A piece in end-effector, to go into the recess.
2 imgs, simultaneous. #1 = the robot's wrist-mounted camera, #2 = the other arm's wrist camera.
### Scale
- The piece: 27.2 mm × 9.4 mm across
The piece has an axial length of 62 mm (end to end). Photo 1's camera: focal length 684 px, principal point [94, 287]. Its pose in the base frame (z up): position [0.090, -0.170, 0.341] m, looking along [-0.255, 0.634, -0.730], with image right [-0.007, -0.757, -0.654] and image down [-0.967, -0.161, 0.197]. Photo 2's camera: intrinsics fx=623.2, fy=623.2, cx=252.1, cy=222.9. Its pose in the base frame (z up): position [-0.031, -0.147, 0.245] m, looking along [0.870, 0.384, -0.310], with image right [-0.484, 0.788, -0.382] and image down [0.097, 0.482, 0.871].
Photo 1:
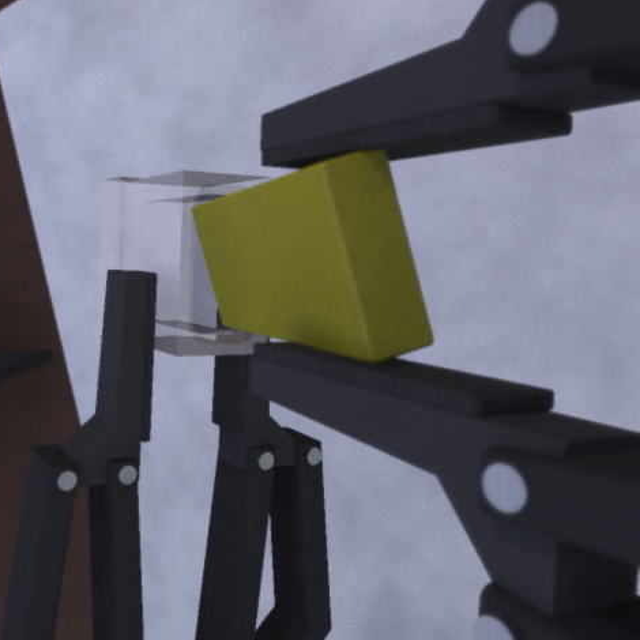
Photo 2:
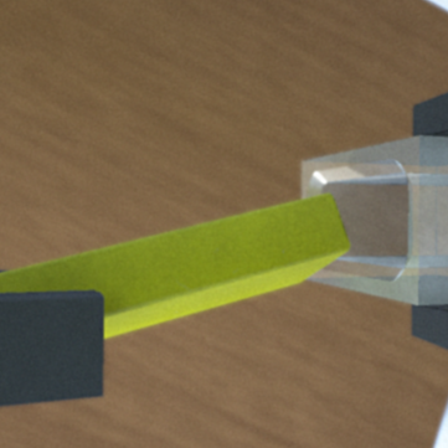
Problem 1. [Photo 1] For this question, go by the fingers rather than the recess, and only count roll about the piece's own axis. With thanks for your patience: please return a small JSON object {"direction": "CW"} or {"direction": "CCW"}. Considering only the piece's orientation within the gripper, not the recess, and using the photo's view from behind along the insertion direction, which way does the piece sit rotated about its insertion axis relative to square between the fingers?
{"direction": "CCW"}

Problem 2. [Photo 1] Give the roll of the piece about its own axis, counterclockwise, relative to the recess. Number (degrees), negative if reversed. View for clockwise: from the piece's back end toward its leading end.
17

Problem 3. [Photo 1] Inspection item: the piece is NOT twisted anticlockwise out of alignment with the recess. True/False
False

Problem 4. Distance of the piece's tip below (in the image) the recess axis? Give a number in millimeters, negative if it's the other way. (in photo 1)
-0.8

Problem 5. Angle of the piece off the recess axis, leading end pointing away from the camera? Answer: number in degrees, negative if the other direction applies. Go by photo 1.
14

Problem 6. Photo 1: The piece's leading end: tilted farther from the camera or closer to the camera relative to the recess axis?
farther

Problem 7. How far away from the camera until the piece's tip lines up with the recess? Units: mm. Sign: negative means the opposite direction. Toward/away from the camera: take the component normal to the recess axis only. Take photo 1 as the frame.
3.8
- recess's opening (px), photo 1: [226, 265]
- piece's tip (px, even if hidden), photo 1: [226, 261]
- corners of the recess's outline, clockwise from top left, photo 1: [200, 192], [256, 196], [250, 334], [195, 335]
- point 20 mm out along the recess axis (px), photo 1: [279, 268]
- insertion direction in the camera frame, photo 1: [-0.36, -0.06, 0.93]
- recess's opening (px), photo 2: [349, 220]
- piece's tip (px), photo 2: [315, 241]
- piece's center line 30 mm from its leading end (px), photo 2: [143, 287]
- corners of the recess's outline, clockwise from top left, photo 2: [310, 182], [401, 170], [400, 270], [310, 257]
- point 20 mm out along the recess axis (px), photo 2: [238, 219]
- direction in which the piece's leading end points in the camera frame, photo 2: [0.93, -0.23, 0.28]
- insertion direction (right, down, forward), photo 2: [0.95, 0.00, 0.32]
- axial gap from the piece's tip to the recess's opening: 6.0 mm
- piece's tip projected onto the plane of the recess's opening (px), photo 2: [346, 241]
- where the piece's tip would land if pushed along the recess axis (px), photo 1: [212, 260]
